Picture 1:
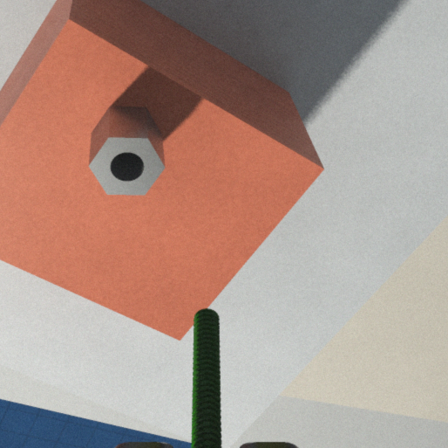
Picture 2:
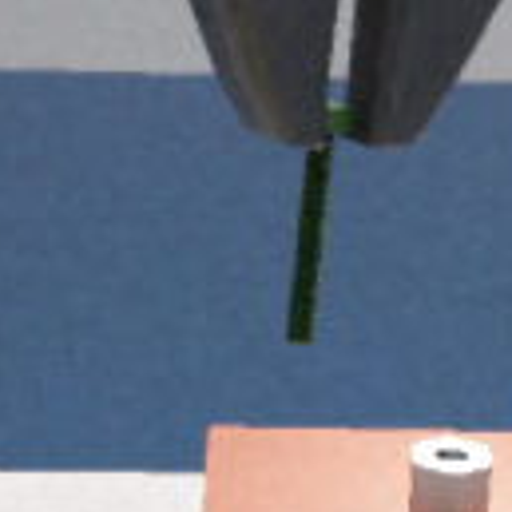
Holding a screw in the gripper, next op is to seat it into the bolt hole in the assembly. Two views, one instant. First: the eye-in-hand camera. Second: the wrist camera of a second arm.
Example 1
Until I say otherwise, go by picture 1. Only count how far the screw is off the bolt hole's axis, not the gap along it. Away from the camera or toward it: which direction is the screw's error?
Away from the camera.

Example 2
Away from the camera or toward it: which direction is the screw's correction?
Toward the camera.

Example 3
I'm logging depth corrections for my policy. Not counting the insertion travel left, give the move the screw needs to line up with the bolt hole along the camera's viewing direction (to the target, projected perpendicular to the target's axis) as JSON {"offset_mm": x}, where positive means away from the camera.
{"offset_mm": -20.8}

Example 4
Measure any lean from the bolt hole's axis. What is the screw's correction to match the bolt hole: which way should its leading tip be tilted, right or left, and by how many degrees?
Left, 6 degrees

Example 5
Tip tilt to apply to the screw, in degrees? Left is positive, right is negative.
+6°

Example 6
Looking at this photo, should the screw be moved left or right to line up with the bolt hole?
It should be moved left.
